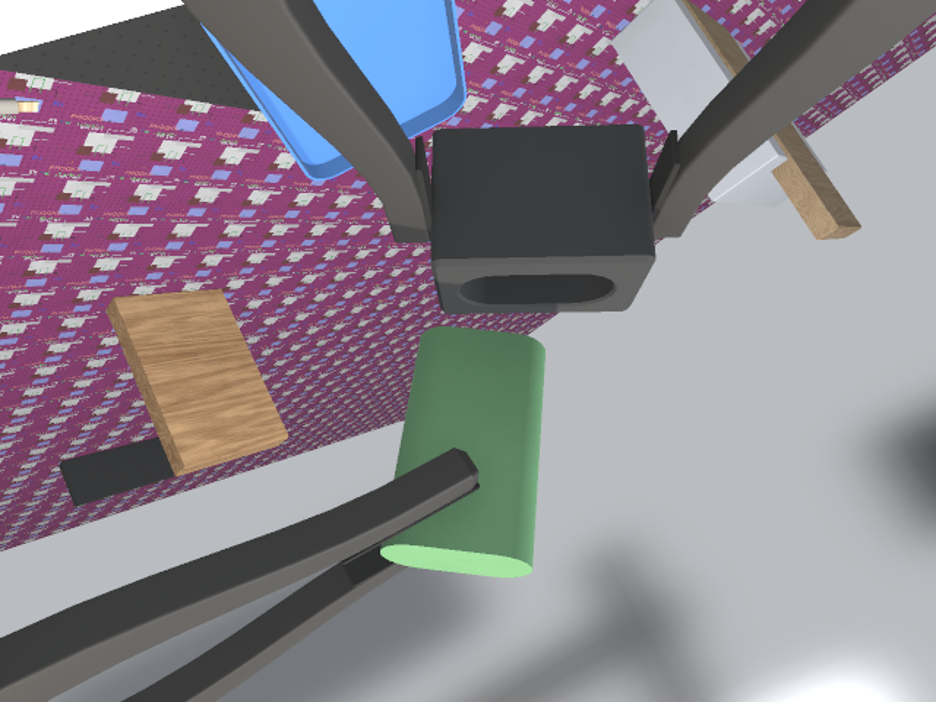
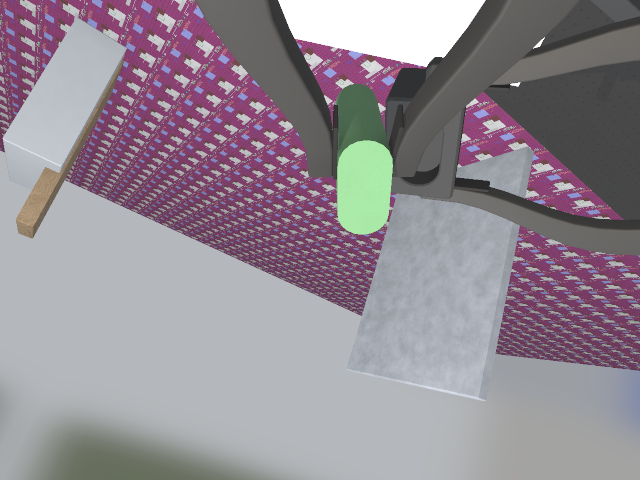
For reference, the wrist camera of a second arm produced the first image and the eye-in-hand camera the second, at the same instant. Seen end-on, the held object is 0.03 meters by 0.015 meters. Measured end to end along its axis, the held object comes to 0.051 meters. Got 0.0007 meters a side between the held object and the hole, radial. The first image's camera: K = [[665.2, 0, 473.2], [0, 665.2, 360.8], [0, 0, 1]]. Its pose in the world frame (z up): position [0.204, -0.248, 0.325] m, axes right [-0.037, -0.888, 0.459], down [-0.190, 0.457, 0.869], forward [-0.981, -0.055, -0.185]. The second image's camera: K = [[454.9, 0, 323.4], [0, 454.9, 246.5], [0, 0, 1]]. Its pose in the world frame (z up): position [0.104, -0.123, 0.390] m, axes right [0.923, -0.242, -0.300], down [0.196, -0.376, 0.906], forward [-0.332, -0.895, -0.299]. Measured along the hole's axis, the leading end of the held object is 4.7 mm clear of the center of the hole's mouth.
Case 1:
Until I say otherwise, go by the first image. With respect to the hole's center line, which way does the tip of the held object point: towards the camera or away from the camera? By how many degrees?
17 degrees away
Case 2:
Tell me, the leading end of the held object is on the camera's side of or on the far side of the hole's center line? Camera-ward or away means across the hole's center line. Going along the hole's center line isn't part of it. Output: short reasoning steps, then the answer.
The first image: tip at [482, 348], hole at [536, 291]
The second image: tip at [355, 124], hole at [418, 151]
Let g be the gap along the axis, d the offset away from the first image's camera, and s the offset to the right in the first image
s ≈ -12.1 mm
In the first image it looks 12.7 mm out along the axis: 0.93 g + 0.37 d + 0.02 s = 12.7
In the second image it looks -25.1 mm across the axis (right is positive): -0.98 d + 0.21 s = -25.1
Solving: g = 4.8 mm, d = 23.0 mm
Answer: Far side
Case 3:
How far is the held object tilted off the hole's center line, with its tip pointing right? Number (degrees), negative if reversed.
6
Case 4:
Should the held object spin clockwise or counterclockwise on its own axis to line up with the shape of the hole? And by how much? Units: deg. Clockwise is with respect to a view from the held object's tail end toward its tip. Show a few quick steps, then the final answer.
Across its tip, its midline runs from [420, 341] to [544, 355]
Matched to the hole, that would run from [420, 343] to [544, 353]
So it's rolled about 3° clockwise
Answer: 3 degrees counterclockwise
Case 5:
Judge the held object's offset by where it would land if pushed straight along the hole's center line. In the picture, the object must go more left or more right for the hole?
More right
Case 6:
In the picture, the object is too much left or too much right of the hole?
Too much left
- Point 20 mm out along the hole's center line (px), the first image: [539, 387]
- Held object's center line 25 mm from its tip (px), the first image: [470, 443]
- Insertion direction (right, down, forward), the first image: [-0.01, -0.96, 0.28]
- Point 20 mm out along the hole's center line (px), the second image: [410, 179]
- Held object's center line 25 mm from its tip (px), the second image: [359, 152]
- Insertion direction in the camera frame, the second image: [0.29, -0.65, 0.70]
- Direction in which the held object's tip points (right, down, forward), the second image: [0.01, -0.58, 0.81]
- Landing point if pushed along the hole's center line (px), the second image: [358, 119]
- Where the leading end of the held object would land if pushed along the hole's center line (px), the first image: [482, 329]
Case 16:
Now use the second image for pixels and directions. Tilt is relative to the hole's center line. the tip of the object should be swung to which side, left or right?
right
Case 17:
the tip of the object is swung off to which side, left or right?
left
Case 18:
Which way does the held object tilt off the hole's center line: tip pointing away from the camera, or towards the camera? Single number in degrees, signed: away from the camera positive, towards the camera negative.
12
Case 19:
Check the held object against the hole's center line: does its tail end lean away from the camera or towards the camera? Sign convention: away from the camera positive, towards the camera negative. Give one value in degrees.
-12
